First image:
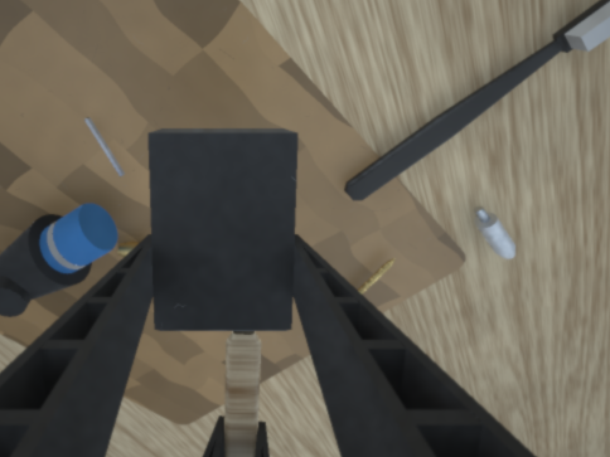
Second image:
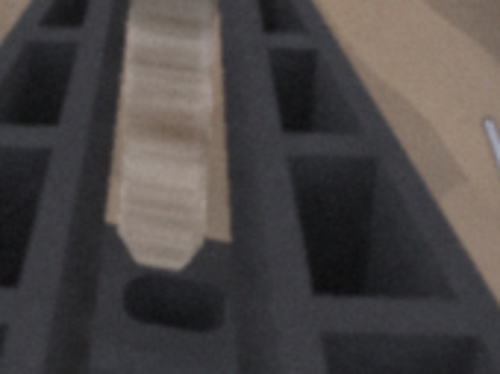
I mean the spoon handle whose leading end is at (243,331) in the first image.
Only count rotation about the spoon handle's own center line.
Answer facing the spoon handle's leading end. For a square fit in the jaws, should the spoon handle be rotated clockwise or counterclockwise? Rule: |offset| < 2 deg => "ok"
clockwise

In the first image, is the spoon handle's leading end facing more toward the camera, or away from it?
toward
